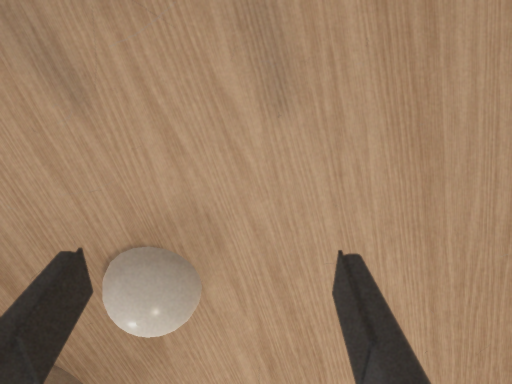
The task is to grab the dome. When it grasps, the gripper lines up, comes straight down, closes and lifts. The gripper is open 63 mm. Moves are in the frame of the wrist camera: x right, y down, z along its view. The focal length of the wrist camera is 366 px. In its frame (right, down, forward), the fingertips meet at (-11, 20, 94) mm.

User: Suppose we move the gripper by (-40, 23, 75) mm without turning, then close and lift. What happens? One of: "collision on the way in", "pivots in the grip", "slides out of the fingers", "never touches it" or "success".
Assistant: success

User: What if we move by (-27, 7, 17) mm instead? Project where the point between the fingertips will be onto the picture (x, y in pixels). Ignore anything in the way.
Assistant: (128, 281)

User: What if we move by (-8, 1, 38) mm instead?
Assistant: (201, 250)
